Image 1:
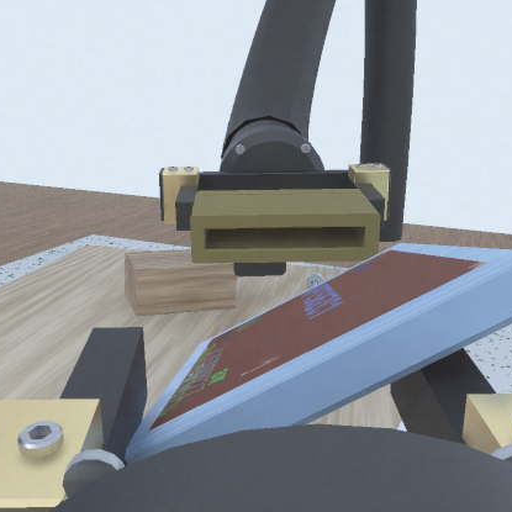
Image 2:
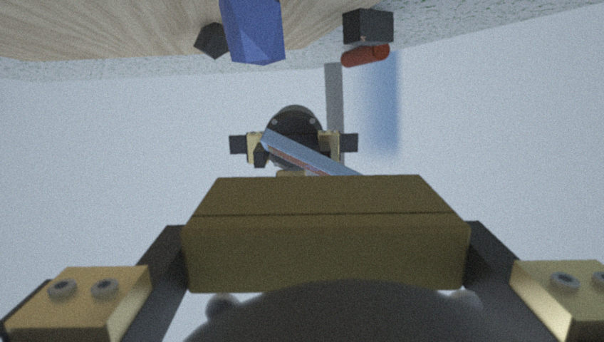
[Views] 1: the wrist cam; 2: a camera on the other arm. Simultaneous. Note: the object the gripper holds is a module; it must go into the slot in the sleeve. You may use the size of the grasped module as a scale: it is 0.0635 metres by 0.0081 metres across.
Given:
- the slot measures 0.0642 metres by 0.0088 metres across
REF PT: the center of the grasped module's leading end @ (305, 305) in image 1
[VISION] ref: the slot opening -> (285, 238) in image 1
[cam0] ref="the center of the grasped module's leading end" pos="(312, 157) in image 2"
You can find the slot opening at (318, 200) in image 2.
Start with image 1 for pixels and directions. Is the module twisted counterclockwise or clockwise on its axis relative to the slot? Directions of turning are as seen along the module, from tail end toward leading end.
counterclockwise
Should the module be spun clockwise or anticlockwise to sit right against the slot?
clockwise
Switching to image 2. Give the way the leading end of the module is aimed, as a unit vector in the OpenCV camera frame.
[0.07, 0.00, -1.00]
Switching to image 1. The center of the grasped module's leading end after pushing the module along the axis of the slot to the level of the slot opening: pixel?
(285, 228)
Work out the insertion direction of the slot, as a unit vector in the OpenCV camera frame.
[0.00, -0.29, 0.96]
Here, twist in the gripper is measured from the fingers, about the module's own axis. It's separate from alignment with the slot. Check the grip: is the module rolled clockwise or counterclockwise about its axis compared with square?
counterclockwise
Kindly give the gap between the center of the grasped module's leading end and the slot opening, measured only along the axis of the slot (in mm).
70.5
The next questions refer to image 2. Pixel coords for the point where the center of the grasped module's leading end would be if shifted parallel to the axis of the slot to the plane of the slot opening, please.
(318, 210)
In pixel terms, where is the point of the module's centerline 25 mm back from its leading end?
(308, 159)
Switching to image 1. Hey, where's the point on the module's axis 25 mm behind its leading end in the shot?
(309, 318)
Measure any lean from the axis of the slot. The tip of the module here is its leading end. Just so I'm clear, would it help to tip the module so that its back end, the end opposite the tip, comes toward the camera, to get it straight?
No
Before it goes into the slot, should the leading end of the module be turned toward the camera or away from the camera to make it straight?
toward
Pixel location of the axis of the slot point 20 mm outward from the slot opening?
(289, 256)
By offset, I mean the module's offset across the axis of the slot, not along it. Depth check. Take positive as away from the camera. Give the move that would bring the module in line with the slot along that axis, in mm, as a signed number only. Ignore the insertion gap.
+4.0
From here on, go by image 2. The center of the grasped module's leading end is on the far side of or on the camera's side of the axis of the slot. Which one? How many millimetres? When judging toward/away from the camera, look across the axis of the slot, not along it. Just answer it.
4.1 mm to the far side
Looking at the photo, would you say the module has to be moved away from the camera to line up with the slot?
No
